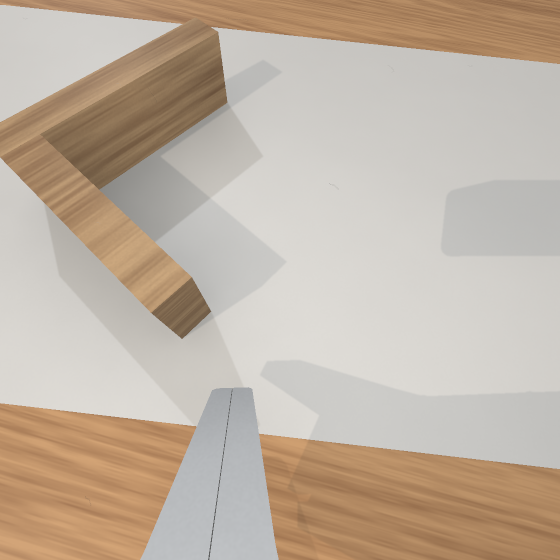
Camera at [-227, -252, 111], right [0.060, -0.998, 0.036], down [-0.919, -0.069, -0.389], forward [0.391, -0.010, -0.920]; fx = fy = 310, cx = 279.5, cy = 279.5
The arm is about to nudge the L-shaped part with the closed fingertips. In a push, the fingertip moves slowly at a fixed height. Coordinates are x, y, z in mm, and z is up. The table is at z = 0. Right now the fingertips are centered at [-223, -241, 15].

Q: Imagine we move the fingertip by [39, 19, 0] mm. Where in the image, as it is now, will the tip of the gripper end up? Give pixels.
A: [190, 265]

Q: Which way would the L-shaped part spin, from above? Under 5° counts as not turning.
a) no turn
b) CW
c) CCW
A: a

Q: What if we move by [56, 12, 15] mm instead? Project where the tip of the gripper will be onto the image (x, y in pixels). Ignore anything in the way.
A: [211, 200]

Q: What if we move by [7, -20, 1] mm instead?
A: [302, 372]

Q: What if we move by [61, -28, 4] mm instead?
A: [330, 215]
